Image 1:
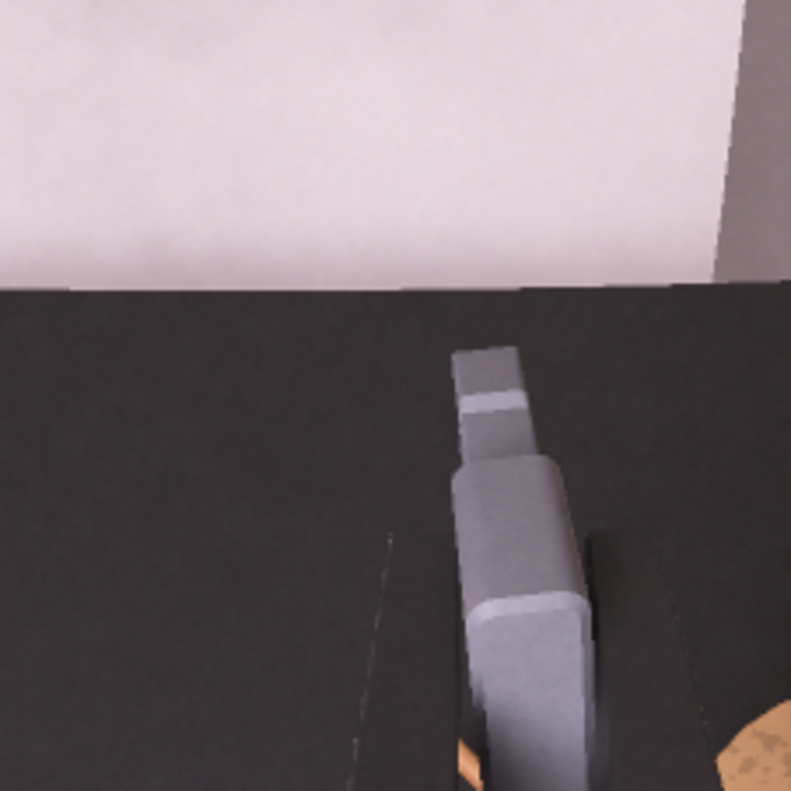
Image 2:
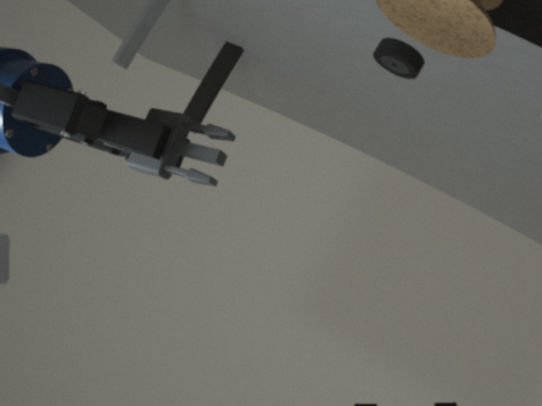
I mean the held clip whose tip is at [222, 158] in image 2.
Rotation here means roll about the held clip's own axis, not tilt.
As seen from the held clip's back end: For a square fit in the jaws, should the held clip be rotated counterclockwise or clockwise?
Clockwise
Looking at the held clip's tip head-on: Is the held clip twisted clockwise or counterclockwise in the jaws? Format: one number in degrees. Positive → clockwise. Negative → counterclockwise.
4
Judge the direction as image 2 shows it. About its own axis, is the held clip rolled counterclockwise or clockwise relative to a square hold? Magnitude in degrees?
Clockwise, 4 degrees
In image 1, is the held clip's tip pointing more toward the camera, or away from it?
Away
